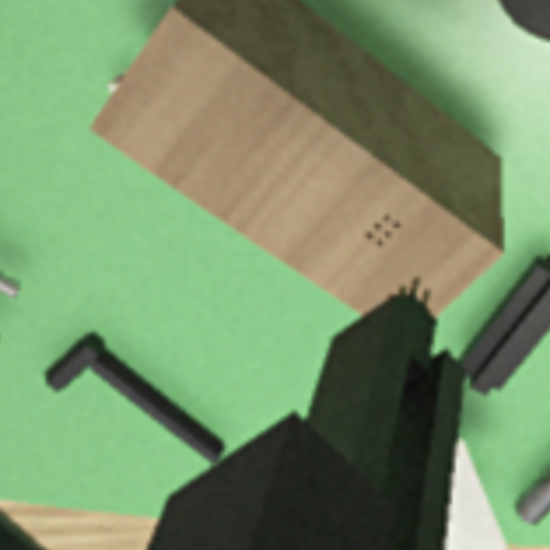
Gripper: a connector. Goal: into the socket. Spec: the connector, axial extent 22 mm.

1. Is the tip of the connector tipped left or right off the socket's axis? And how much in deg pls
Hard to tell from this view: somewhere between 7° left and 40° right. I'd look again from closer, or from another side.
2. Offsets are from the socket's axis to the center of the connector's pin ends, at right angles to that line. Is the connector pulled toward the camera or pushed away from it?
pulled
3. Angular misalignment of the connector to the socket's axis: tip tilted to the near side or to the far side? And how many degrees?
Unclear from this view: probably between 7° to the near side and 40° to the far side. A closer look or another angle would help.
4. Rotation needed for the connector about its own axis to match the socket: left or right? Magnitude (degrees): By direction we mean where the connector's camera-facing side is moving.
Can't tell exactly from this view: somewhere between 37° left and 6° left. A closer look or another angle would help.
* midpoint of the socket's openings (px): (382, 230)
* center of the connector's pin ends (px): (409, 293)
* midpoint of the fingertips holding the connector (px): (400, 348)
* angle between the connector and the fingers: 0°
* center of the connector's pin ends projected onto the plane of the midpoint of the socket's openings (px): (419, 190)
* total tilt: 7°
